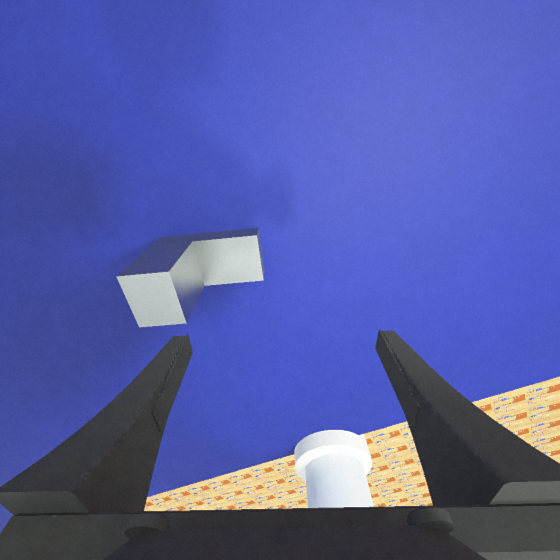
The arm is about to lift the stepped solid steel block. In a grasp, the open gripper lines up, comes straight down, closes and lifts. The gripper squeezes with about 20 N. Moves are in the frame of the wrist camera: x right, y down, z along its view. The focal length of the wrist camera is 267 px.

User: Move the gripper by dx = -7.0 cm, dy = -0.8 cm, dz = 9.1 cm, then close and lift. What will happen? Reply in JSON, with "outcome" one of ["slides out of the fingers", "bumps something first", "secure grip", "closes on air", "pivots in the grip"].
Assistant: {"outcome": "secure grip"}

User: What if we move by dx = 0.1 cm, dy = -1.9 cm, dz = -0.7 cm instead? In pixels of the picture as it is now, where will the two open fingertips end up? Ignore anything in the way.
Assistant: [186, 286] and [389, 281]

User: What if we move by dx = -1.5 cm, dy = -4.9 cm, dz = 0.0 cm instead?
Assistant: [144, 194] and [330, 189]

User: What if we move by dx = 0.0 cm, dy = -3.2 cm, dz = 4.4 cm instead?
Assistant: [220, 257] and [344, 254]

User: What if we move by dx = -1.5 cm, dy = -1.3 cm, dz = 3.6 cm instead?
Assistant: [184, 296] and [315, 292]

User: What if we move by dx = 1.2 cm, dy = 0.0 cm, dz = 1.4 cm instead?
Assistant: [233, 334] and [394, 331]

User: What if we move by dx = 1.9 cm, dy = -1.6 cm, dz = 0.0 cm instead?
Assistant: [249, 295] and [435, 290]

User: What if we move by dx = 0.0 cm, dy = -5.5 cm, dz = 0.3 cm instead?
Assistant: [193, 178] and [374, 172]
